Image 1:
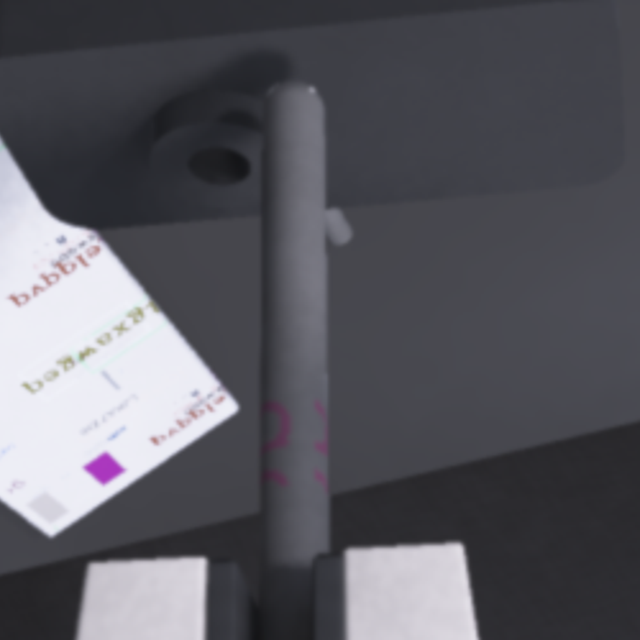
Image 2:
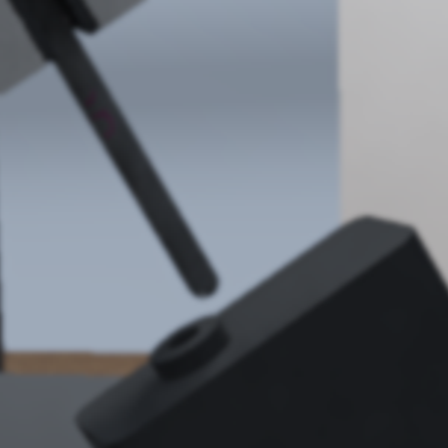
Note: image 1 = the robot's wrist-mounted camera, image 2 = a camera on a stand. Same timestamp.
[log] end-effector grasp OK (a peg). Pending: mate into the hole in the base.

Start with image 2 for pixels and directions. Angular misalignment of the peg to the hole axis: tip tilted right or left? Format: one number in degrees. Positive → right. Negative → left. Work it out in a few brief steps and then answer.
Tip at (210, 295)
30 mm back along its center line: (99, 107)
If it were straight, that would be at (95, 108)
The difference has a component of 4.2 px right
At about 7.72 px/mm, that's 4.2 / 7.72 = 0.5 mm
Its tail end leans asin(0.5 / 30) = 1° that way, so its tip points left
So: -1
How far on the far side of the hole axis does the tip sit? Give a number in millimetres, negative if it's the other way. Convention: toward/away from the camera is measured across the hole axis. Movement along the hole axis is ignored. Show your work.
Image 2: tip at (210, 295), hole at (183, 338)
Image 1: tip at (293, 87), hole at (219, 166)
Let g be the gap along the axis, d the offset away from image 2's camera, and s the offset to the right in image 2
s ≈ 6.0 mm
In image 2 it looks 2.9 mm out along the axis: 0.96 g + 0.28 d = 2.9
In image 1 it looks -6.0 mm out along the axis: 0.81 g - 0.59 d - 0.06 s = -6.0
Solving: g = 0.2 mm, d = 9.8 mm
So: +9.8
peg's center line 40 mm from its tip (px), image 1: (294, 603)
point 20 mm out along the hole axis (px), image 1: (210, 391)
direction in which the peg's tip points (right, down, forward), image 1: [-0.04, -0.93, 0.37]
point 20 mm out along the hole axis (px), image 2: (104, 212)
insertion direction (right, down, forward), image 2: [0.54, 0.78, 0.30]
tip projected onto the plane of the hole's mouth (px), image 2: (211, 296)
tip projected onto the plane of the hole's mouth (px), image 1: (293, 85)
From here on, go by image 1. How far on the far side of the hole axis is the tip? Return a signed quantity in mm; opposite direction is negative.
-10.3
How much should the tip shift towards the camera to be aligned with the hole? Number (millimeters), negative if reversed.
-10.3
